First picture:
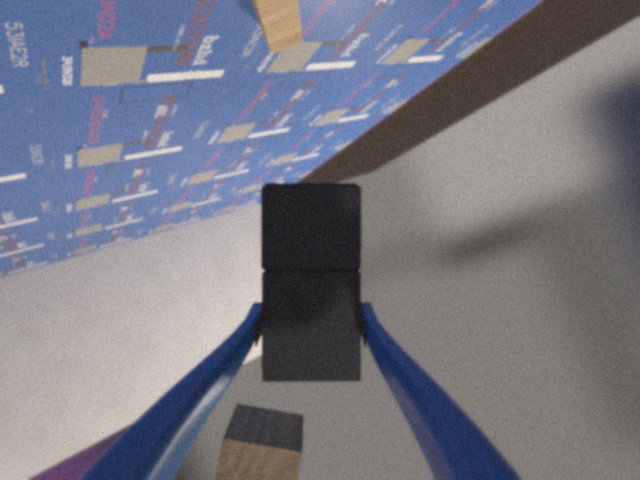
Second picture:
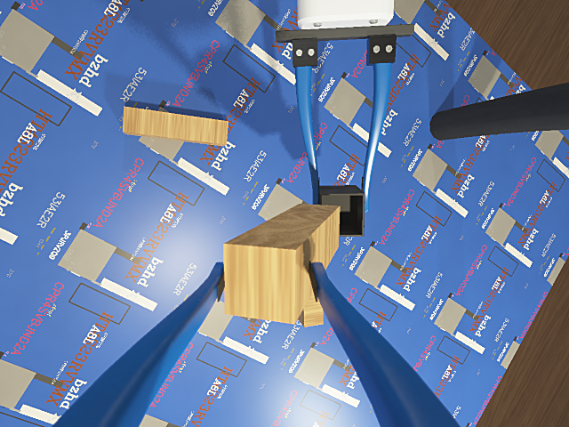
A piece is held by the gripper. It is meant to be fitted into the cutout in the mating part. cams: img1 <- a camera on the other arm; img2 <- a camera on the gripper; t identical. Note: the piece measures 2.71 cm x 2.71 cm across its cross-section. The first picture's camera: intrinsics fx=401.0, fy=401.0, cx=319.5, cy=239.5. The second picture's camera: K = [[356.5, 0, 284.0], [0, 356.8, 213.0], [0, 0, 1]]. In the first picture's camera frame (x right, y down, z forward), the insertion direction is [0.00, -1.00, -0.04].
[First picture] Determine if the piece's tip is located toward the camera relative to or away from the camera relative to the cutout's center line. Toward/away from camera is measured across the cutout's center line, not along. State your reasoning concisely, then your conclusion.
Leading end at (266, 425), cutout at (312, 365)
Gap along the axis ≈ 23.4 mm
Pushed straight in, it lands at (266, 362)
Its miss has a component of 3.5 px away from the camera
Scale that way ≈ 0.95 px/mm
Offset = 3.5 / 0.95 = 3.7 mm
Answer: away
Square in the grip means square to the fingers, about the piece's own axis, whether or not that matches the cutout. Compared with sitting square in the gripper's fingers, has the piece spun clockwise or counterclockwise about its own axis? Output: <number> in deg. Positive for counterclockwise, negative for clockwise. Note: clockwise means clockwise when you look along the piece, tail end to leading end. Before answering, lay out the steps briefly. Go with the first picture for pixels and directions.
Across its leading end, its midline runs from (230, 419) to (303, 432)
Square in the fingers, that would run from (230, 419) to (303, 432)
So it's rolled about 0°
Answer: 0
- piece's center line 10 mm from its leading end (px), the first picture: (261, 452)
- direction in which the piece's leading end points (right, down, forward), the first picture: [0.19, -0.98, -0.02]
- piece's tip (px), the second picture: (318, 225)
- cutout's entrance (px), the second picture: (342, 215)
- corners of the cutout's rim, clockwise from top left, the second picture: (321, 195), (362, 195), (362, 235), (321, 234)
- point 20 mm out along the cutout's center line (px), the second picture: (344, 220)
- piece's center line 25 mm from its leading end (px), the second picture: (310, 233)
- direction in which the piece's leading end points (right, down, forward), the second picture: [0.28, -0.15, 0.95]
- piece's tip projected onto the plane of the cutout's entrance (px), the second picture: (318, 218)
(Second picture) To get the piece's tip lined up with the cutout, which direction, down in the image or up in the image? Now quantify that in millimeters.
up, 2.8 mm
